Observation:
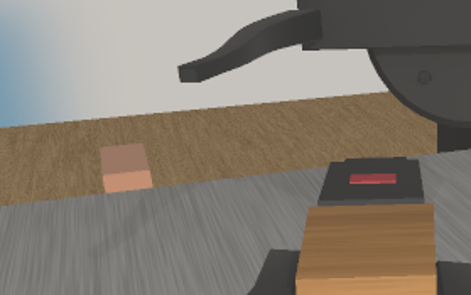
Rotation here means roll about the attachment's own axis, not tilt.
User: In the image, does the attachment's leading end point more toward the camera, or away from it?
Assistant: Away
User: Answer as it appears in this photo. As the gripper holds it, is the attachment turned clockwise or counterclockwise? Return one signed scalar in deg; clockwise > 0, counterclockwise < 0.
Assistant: -6
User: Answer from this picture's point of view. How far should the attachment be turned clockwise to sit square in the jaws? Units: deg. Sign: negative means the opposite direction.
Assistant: 6
